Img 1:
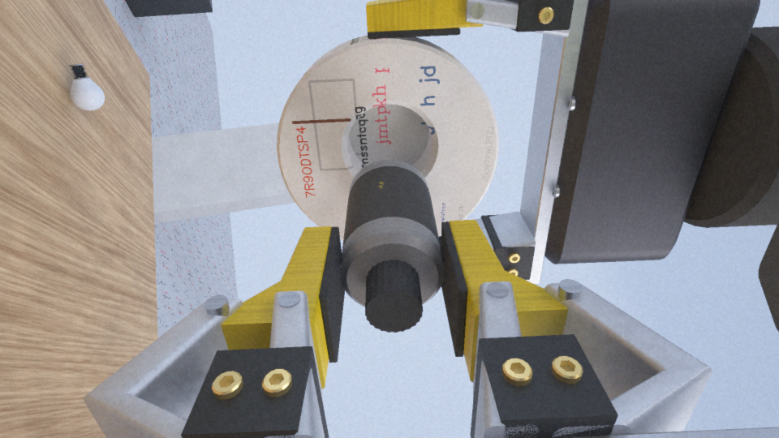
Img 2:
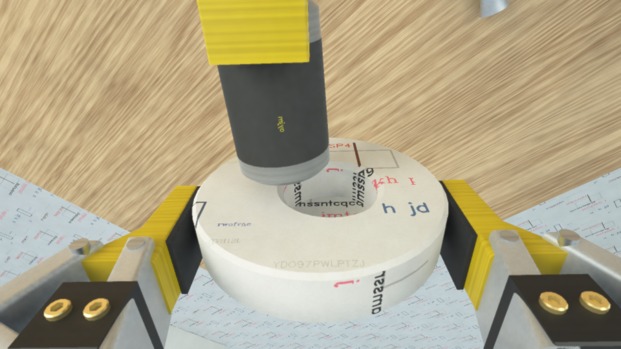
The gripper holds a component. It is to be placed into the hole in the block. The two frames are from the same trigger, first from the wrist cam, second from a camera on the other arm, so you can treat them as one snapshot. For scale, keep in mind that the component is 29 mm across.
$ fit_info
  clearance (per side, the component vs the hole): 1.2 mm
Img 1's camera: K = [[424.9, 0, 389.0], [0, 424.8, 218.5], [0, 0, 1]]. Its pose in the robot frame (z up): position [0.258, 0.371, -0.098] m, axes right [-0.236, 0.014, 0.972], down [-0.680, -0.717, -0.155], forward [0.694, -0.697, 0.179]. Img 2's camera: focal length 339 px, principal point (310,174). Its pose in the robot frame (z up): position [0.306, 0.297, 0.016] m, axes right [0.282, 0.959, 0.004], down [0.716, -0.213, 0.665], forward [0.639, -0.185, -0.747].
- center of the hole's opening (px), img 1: (390,148)
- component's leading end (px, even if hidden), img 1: (389,193)
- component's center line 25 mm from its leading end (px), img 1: (390,232)
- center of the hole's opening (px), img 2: (330,185)
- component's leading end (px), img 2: (285,165)
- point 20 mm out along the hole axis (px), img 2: (330,129)
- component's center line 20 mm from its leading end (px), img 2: (277,106)
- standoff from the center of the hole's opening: 7.3 mm
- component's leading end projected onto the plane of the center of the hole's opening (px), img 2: (287,184)
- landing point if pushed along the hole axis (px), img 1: (388,184)
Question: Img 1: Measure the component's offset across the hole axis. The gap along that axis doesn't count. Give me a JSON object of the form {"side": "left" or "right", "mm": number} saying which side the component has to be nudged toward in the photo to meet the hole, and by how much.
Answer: {"side": "right", "mm": 1.2}
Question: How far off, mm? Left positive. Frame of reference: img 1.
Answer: 1.2 mm
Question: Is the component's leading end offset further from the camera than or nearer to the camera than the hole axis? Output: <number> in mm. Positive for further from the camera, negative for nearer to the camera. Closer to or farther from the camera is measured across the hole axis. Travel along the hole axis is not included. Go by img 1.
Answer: 14.3
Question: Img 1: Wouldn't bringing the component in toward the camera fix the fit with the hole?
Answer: Yes
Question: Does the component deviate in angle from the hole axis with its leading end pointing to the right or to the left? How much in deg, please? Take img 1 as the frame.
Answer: 0°
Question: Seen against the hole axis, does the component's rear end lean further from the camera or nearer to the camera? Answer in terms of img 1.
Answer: further
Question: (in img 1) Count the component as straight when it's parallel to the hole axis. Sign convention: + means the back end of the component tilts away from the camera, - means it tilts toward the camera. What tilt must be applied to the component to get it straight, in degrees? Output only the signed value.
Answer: -3
